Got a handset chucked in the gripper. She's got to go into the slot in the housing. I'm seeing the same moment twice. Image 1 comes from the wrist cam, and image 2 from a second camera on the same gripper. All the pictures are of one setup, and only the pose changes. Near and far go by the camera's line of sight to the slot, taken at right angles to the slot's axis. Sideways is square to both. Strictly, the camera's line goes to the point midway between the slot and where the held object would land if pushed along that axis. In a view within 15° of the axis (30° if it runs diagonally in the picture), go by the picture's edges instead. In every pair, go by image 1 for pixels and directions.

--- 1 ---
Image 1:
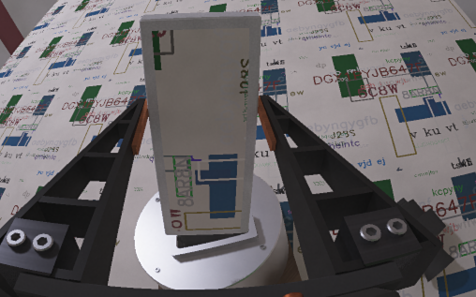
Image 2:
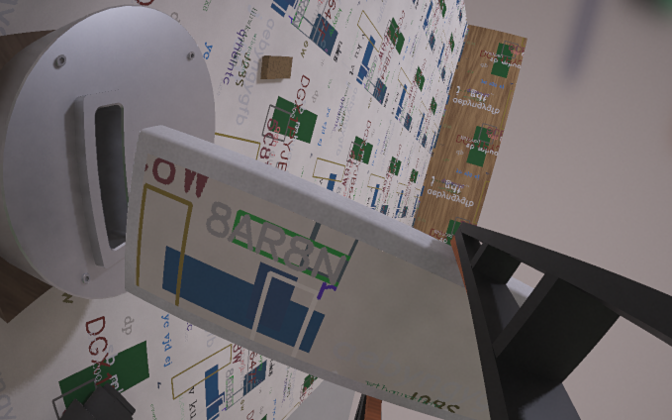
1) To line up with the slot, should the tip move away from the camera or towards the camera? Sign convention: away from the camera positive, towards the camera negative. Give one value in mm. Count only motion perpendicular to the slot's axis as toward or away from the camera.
16.0

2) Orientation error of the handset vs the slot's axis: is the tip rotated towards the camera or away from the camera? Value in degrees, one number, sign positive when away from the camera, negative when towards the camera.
-2

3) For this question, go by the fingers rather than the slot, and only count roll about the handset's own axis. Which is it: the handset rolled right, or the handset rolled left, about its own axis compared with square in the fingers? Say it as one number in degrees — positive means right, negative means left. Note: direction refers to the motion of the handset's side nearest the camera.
0

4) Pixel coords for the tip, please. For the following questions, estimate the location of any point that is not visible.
(206, 229)

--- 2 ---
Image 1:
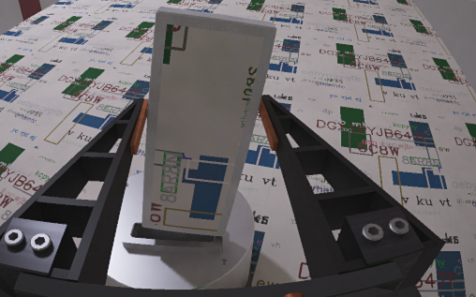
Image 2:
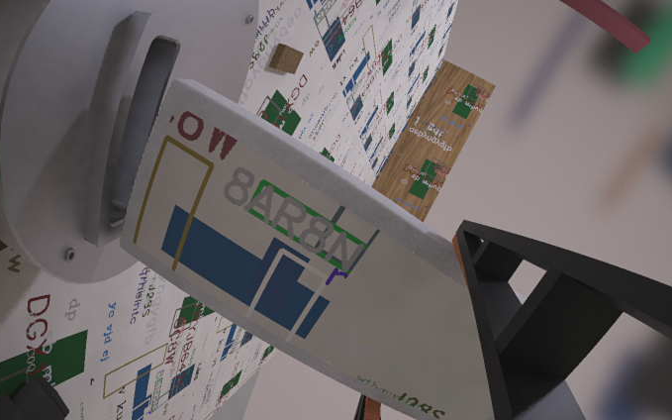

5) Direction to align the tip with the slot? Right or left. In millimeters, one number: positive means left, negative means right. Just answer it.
7.2

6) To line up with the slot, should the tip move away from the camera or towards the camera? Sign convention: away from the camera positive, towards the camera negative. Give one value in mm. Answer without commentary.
2.0

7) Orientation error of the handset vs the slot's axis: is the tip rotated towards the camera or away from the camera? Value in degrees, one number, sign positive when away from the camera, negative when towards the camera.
2

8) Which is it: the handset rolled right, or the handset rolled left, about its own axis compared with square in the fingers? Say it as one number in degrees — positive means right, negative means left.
-2

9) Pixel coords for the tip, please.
(183, 227)

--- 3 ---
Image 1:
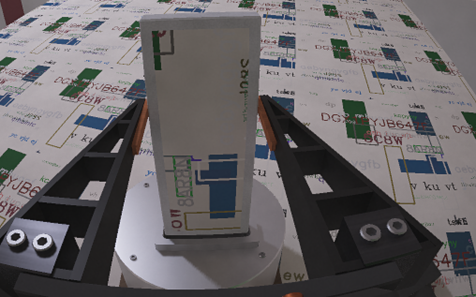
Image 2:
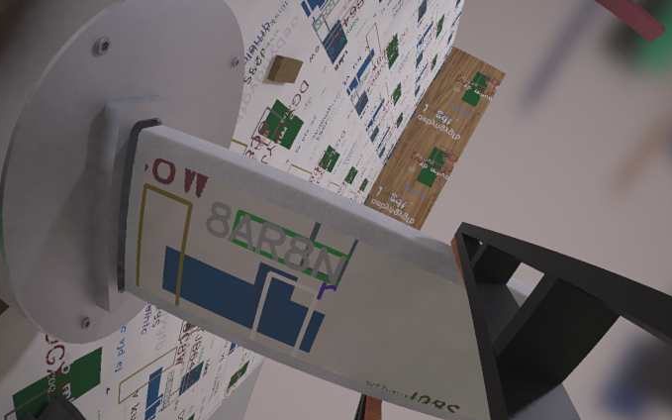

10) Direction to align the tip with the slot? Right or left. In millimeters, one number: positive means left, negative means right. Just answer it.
0.0

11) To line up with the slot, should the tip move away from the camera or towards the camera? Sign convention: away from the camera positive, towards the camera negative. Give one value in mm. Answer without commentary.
0.0

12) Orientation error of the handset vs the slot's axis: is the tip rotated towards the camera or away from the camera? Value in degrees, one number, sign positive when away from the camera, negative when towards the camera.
0

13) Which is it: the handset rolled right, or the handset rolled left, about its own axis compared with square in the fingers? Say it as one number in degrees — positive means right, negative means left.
0

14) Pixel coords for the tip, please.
(206, 229)
